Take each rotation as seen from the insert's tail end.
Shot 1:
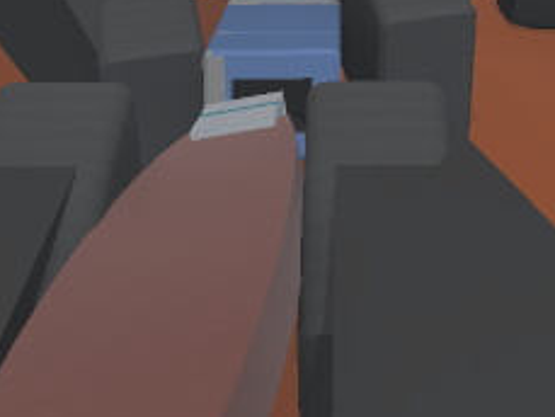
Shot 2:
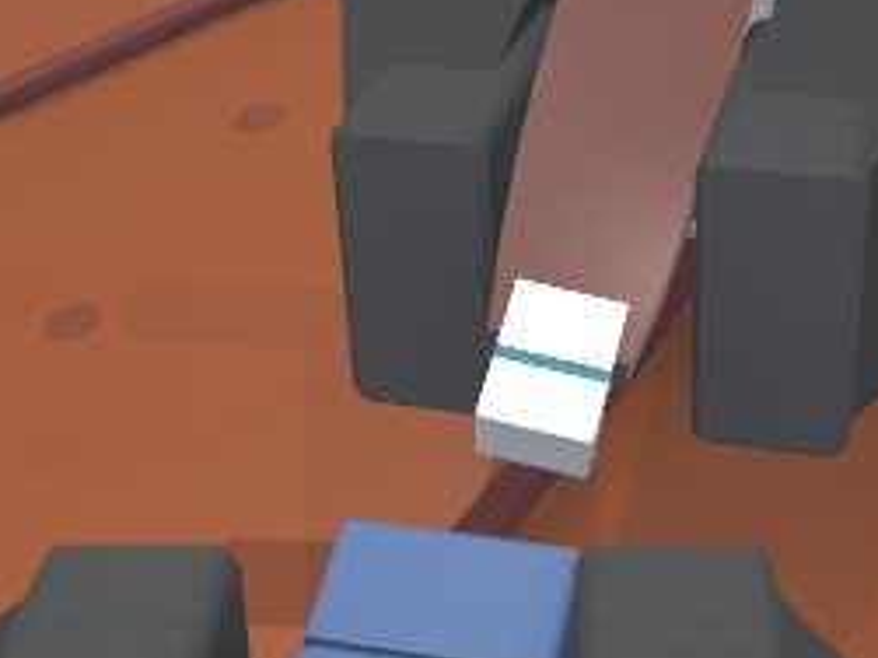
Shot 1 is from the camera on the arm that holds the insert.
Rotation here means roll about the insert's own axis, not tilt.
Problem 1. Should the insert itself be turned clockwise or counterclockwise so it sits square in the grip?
clockwise
